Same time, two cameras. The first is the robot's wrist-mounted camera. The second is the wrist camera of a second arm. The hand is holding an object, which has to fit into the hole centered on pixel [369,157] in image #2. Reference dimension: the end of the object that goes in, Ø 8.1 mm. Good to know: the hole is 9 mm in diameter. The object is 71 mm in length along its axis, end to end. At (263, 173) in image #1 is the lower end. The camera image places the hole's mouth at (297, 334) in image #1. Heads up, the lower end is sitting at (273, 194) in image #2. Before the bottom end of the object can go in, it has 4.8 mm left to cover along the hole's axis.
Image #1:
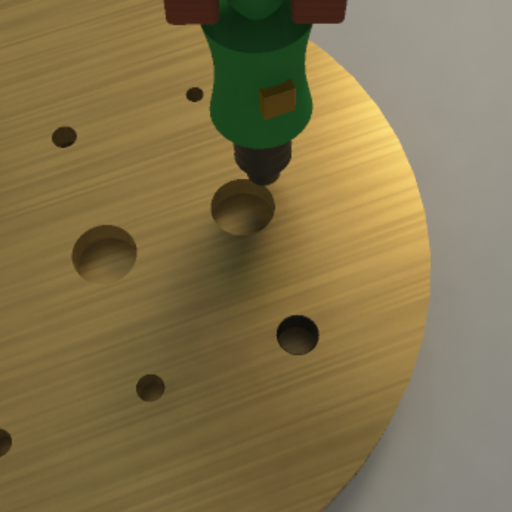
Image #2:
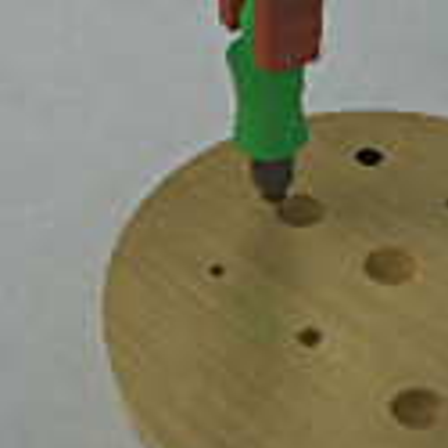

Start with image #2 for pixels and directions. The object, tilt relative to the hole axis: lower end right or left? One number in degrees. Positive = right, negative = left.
+2
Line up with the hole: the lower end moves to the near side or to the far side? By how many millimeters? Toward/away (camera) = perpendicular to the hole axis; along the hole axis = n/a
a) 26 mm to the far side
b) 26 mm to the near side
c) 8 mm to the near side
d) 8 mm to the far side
a
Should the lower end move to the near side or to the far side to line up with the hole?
far side
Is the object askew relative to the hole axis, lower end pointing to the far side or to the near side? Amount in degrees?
4° to the far side
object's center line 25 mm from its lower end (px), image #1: (260, 105)
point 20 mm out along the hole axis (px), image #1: (302, 300)
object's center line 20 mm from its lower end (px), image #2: (271, 146)
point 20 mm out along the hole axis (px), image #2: (373, 108)
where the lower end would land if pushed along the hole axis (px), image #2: (273, 206)
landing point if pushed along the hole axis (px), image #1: (263, 183)
